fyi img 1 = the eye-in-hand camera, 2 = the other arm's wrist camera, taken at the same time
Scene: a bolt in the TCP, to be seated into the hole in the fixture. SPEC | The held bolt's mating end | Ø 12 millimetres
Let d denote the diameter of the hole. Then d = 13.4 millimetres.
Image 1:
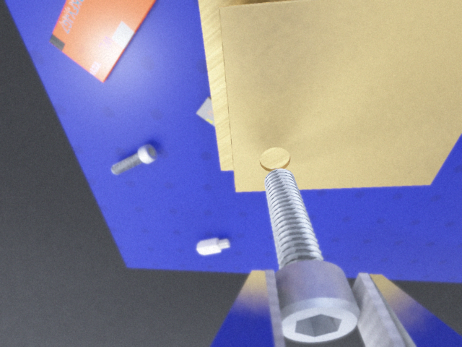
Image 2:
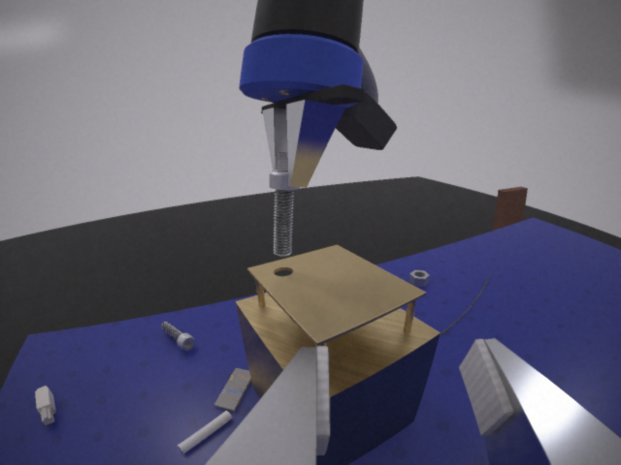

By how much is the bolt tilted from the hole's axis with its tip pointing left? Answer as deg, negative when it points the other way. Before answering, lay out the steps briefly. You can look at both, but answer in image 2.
Tip at (282,252)
50 mm back along its center line: (285,175)
If it were straight, that would be at (277,175)
The difference has a component of 7.5 px right
At about 1.68 px/mm, that's 7.5 / 1.68 = 4.5 mm
Its back end leans asin(4.5 / 50) = 5° that way, so its tip points left
Answer: 5
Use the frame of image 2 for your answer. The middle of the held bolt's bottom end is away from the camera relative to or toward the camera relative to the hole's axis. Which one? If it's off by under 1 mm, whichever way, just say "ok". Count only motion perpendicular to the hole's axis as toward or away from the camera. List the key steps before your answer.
Image 2: tip at (282,252), hole at (283,271)
Image 1: tip at (279,180), hole at (275,160)
Let g be the gap along the axis, d the offset away from image 2's camera, and s the offset to the right in image 2
s ≈ 0.4 mm
In image 2 it looks 12.2 mm out along the axis: 0.89 g + 0.45 d = 12.2
In image 1 it looks 0.1 mm across the axis (right is positive): -0.82 d + 0.57 s = 0.1
Solving: g = 13.6 mm, d = 0.2 mm
Answer: ok
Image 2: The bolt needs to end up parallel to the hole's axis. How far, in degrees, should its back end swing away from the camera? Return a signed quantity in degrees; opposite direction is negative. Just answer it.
0
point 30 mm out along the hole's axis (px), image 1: (284,212)
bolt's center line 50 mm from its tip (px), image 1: (314,314)
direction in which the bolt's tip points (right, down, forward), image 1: [0.00, -0.57, 0.82]
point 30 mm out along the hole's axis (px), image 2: (280,228)
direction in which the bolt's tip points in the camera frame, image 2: [-0.06, 0.95, 0.32]
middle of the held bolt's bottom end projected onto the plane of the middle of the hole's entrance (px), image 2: (283,271)
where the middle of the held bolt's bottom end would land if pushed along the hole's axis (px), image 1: (275,159)
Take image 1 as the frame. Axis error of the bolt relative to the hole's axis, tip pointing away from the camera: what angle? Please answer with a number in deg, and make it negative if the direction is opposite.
5
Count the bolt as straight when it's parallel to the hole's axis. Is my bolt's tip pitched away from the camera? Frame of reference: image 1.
Yes.
